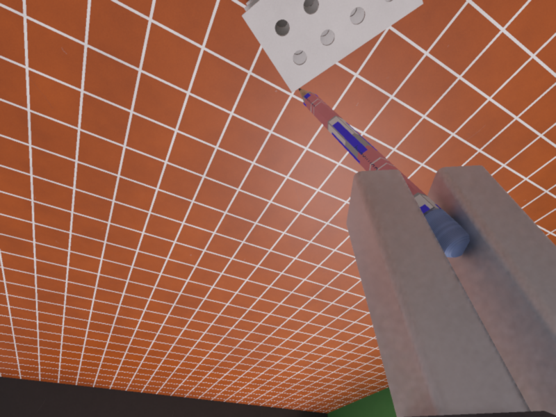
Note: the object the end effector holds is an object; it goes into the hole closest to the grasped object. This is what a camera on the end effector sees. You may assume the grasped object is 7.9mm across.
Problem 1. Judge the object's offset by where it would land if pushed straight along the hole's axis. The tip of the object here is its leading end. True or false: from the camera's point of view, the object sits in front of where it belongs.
False
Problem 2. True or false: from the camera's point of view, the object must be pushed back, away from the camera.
False
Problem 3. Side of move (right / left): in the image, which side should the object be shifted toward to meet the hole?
Right
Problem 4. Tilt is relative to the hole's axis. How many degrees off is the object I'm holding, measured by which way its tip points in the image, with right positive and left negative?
-15°
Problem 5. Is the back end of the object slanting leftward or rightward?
It slants rightward.
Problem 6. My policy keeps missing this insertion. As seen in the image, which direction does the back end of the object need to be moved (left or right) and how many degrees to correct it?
Left, 15 degrees
